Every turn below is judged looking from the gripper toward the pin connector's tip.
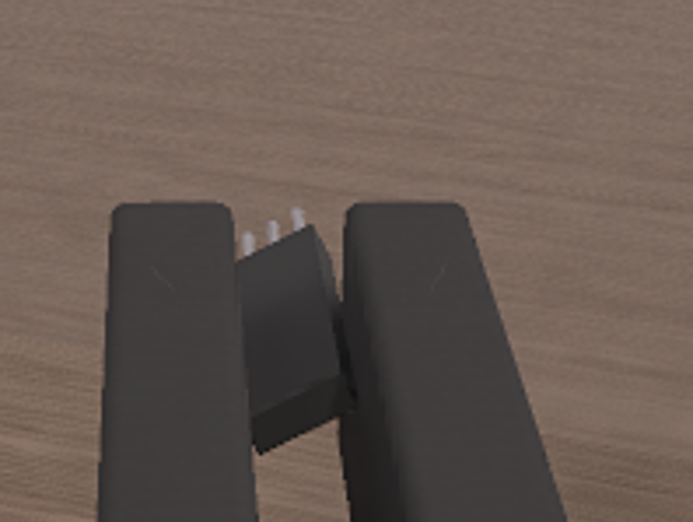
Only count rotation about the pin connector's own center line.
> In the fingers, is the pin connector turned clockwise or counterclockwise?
counterclockwise
